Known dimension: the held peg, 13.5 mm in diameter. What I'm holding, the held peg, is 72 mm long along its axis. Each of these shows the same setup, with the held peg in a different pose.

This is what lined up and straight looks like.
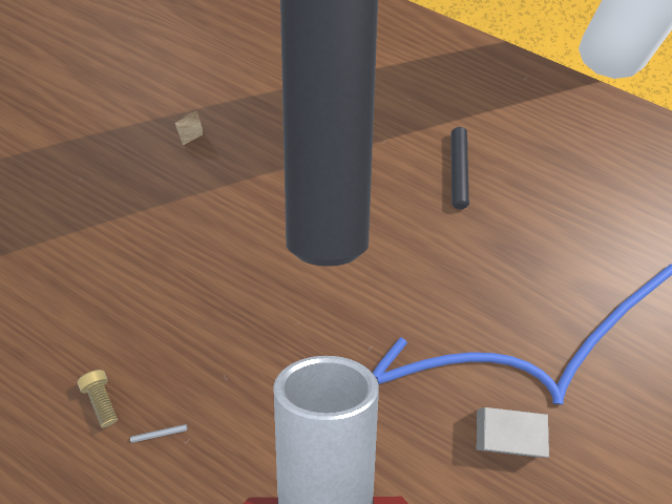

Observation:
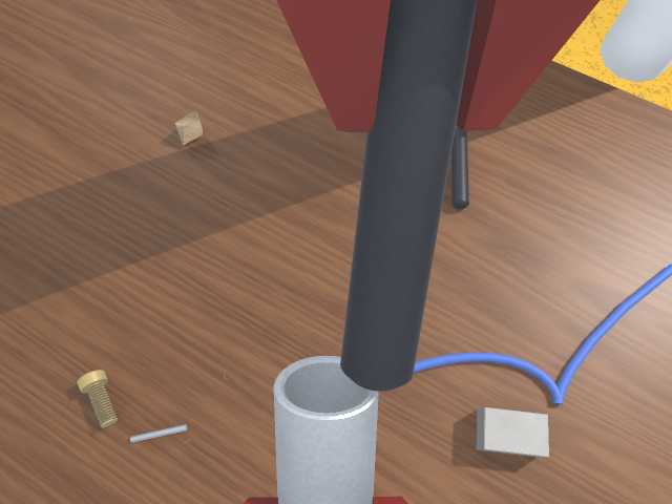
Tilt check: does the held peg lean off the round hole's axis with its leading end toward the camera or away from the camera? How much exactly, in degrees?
Toward, 2°
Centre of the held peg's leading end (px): (375, 375)

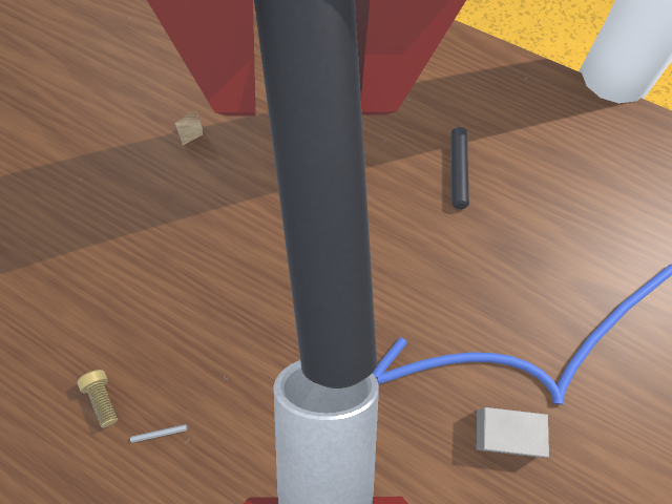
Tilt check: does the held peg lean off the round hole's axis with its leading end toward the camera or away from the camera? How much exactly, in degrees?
Away, 1°
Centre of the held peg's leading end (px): (339, 371)

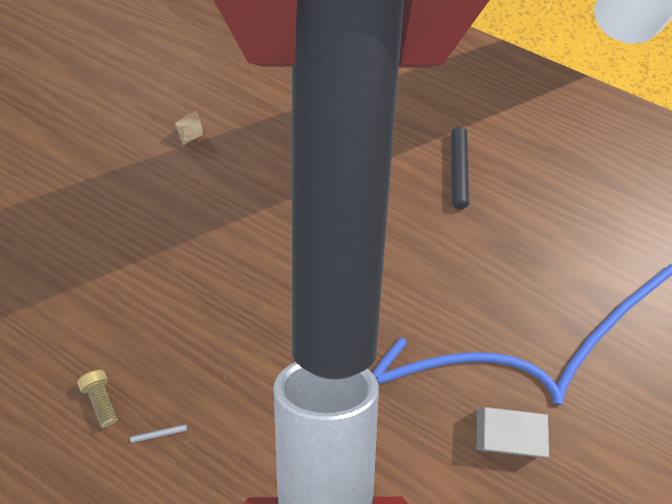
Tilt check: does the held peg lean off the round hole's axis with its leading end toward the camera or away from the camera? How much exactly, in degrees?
Away, 2°
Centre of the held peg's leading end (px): (333, 360)

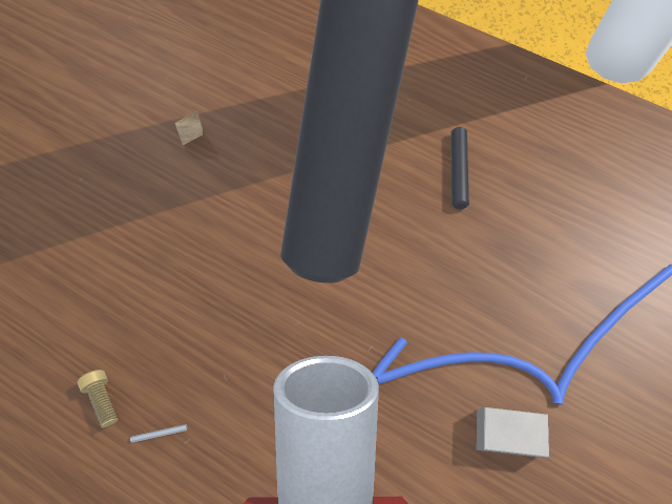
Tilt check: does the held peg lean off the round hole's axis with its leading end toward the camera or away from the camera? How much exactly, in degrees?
0°
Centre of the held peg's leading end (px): (318, 269)

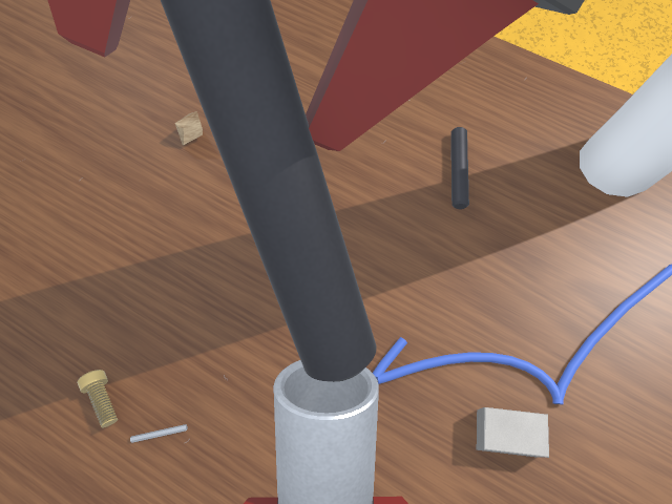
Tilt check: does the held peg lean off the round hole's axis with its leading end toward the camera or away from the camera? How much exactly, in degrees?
Away, 5°
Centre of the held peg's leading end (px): (342, 362)

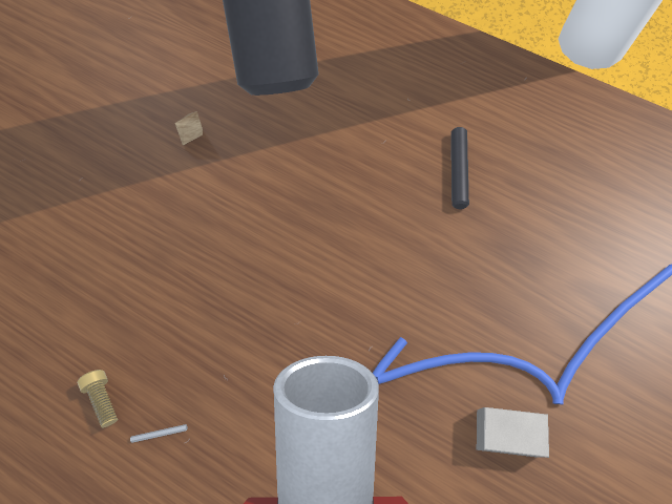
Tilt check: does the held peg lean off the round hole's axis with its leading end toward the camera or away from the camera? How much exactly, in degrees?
Away, 1°
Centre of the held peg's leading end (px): (280, 90)

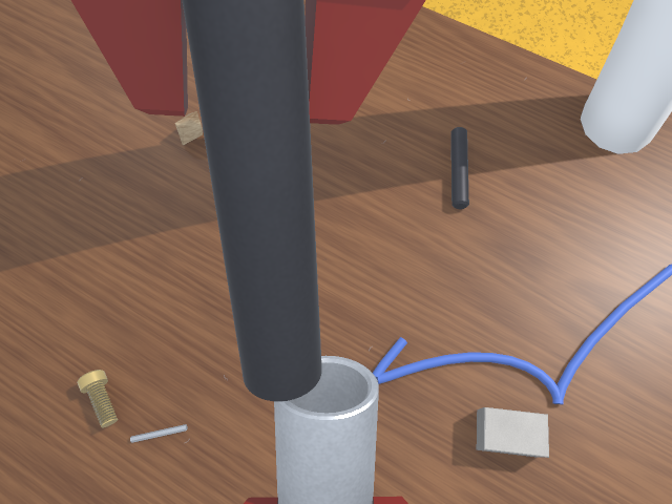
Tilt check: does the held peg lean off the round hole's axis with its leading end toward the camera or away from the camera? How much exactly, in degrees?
Away, 11°
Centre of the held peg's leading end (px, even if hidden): (283, 378)
